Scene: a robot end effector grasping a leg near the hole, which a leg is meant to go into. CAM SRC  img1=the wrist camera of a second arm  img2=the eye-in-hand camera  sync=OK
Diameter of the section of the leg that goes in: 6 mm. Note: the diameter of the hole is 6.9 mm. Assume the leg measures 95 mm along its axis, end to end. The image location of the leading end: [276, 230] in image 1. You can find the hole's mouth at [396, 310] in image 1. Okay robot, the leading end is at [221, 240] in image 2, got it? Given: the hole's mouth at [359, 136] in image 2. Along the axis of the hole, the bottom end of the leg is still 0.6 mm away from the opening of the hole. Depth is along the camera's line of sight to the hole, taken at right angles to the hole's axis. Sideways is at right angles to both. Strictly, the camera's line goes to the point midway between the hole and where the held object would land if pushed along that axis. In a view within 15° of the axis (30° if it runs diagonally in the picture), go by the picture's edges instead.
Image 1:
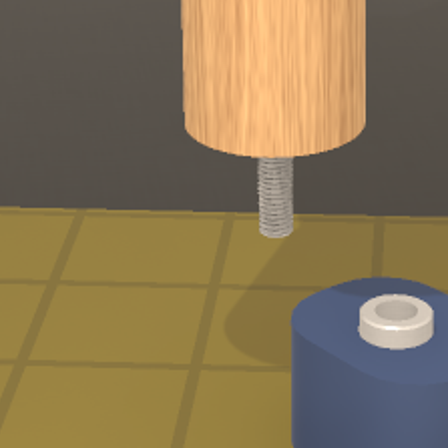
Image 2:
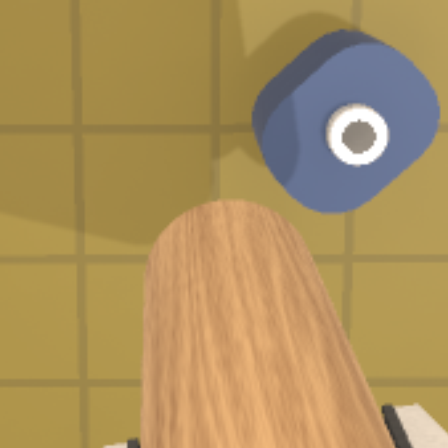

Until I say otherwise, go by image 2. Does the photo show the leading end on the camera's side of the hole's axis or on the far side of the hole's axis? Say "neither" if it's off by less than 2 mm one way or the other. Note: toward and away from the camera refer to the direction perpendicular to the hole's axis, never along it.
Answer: Far side
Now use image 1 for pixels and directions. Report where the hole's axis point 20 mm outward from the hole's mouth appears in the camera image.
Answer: [398, 196]
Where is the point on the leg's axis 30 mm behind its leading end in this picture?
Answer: [274, 68]
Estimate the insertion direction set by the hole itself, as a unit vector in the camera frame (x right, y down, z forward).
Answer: [-0.01, 0.92, 0.40]
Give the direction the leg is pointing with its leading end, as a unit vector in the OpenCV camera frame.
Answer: [-0.01, 0.91, 0.41]
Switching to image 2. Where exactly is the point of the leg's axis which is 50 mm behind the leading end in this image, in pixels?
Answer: [245, 361]
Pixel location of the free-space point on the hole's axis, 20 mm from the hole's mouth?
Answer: [383, 164]
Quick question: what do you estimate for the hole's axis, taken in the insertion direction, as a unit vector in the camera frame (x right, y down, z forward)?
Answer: [0.00, -0.18, 0.98]
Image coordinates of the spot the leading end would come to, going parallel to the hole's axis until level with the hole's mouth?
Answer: [221, 239]
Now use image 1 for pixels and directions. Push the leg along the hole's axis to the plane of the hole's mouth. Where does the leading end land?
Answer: [276, 233]
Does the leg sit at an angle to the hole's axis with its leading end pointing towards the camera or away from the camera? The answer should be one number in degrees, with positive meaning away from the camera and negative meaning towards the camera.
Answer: 0.6
